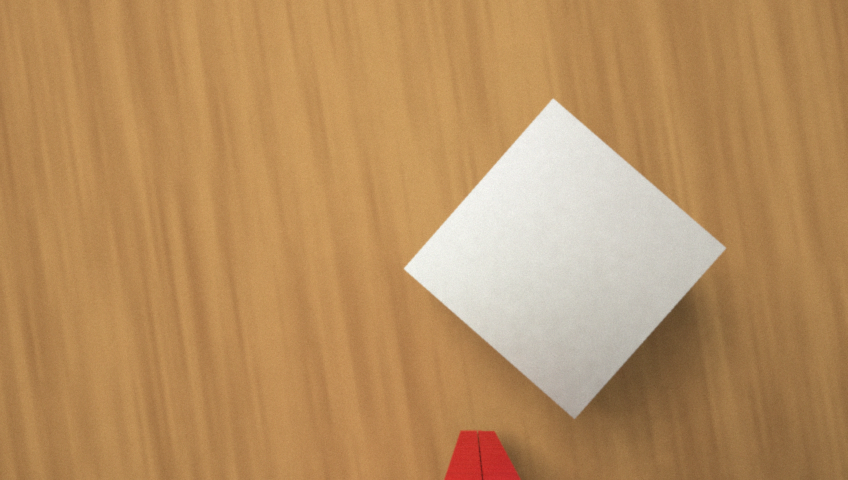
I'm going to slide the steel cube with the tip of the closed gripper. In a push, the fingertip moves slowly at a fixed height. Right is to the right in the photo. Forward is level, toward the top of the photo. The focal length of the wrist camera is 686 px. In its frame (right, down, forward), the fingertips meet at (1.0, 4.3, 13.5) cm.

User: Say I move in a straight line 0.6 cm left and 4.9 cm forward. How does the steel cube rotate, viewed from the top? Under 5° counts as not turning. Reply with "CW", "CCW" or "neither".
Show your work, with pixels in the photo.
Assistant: The push goes from (476, 461) to (445, 209).
In the photo, it goes mostly up.
The center of mass is at (547, 256). Projected to the push's height, it's at (539, 255).
The push's line passes left of the center of mass.
Pushing up, left of the center of mass, turns it clockwise.
Answer: CW
